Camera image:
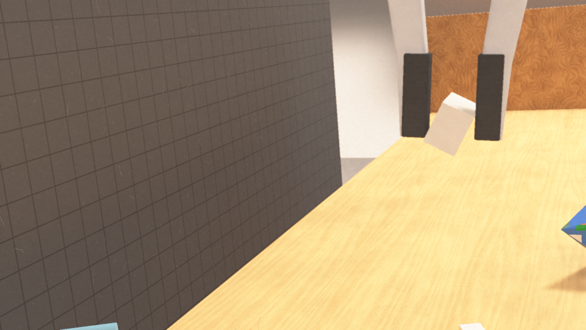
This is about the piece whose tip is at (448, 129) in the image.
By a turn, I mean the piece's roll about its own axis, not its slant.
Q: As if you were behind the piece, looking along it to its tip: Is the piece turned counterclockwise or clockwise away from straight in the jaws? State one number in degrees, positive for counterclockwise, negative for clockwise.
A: 24
